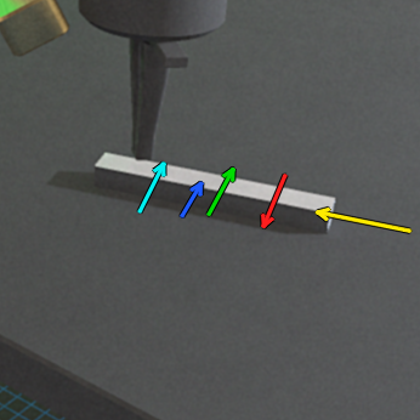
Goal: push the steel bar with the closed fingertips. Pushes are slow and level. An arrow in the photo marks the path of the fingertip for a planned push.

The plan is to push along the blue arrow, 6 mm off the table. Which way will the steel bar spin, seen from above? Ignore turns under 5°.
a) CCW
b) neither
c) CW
c
